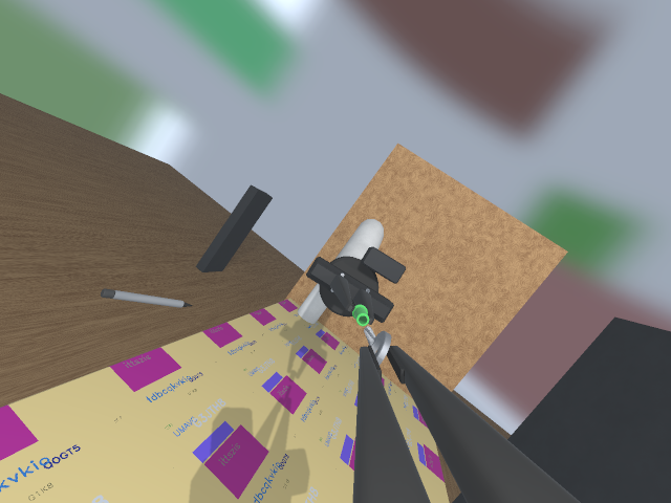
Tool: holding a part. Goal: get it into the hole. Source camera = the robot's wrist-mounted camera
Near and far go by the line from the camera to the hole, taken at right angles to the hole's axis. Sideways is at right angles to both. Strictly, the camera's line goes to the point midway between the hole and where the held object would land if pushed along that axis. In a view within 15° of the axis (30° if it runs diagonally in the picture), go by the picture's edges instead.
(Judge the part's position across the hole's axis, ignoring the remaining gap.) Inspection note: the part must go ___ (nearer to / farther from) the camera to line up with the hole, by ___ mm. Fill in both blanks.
Nearer to, 2.3 mm
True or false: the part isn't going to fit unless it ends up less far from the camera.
True
